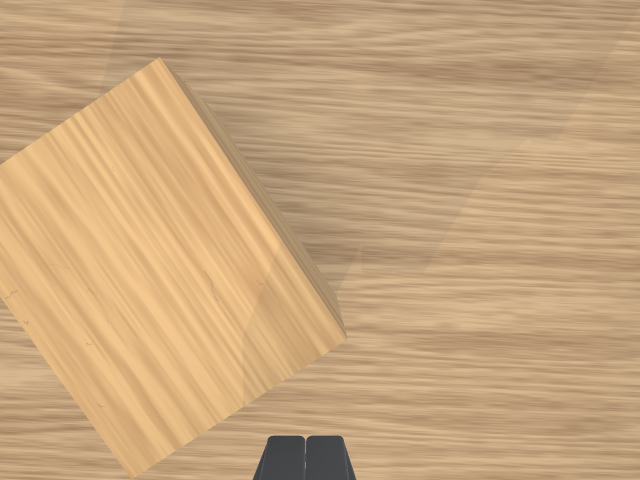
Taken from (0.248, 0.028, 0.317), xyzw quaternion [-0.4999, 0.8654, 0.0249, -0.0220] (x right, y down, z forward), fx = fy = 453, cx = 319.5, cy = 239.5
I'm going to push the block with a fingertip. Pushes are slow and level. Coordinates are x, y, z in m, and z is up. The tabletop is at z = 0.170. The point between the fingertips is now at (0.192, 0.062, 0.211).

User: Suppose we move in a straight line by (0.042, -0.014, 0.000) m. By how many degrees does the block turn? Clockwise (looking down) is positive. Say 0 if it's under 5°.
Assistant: -20

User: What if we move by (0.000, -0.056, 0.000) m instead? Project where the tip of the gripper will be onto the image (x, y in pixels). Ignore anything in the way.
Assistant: (506, 366)
